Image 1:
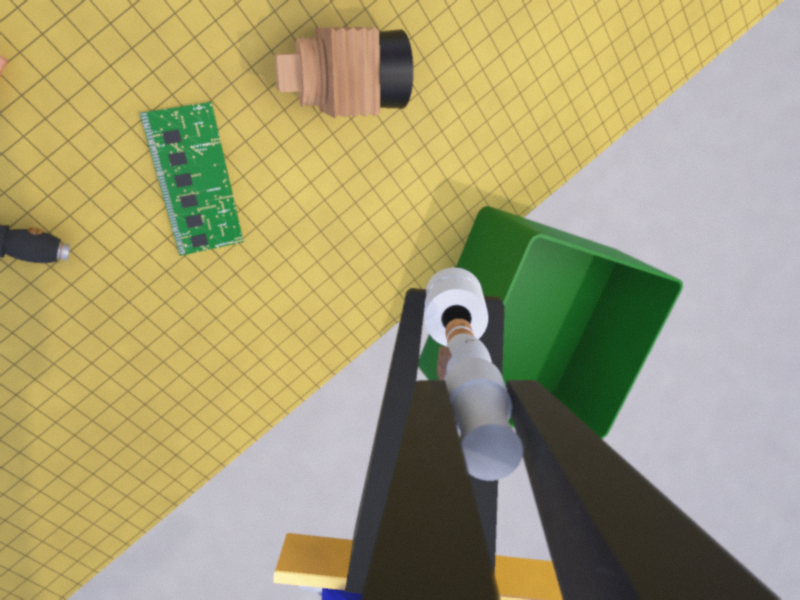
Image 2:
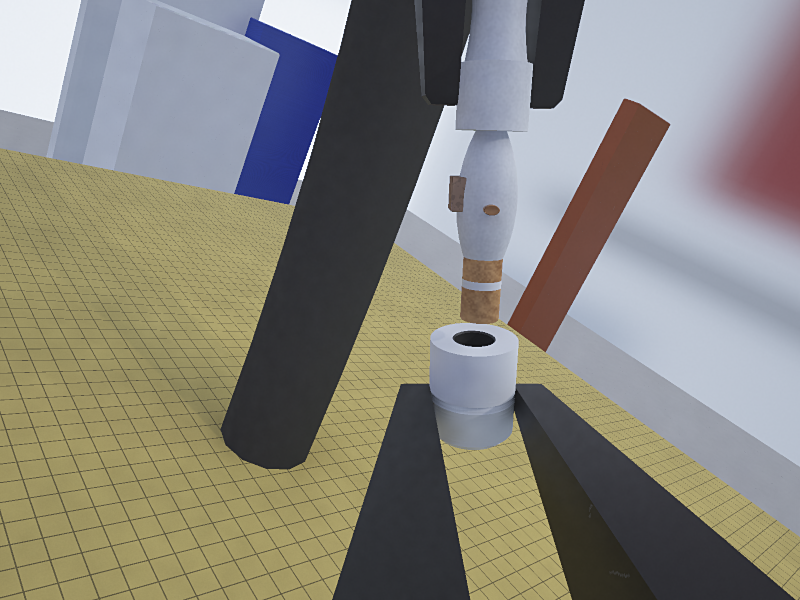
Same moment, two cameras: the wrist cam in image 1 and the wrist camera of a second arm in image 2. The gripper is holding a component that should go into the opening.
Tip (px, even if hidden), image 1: [458, 331]
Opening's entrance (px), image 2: [474, 338]
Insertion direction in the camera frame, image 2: [0.00, 0.95, 0.32]
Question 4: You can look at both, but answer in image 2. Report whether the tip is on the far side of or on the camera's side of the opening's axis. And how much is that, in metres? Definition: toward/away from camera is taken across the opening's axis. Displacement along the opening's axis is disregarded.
Camera's side, 0.0019 m
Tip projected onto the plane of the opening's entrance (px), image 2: [478, 341]
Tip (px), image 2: [479, 318]
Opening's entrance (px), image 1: [456, 318]
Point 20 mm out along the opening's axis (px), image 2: [477, 257]
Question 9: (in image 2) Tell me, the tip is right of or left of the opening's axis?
Right
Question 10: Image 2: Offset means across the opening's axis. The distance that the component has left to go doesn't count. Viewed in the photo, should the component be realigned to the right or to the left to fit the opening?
Left
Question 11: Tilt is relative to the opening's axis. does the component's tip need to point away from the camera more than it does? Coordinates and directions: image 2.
yes
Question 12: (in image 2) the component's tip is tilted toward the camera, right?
yes
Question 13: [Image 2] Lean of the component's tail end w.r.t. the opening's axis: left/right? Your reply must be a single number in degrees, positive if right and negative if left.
1
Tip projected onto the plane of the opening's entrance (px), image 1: [457, 324]
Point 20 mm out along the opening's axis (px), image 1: [459, 344]
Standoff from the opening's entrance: 0.0057 m
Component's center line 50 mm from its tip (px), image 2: [493, 92]
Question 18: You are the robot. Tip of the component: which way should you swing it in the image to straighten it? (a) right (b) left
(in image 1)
a
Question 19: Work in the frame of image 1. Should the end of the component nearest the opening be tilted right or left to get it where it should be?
right
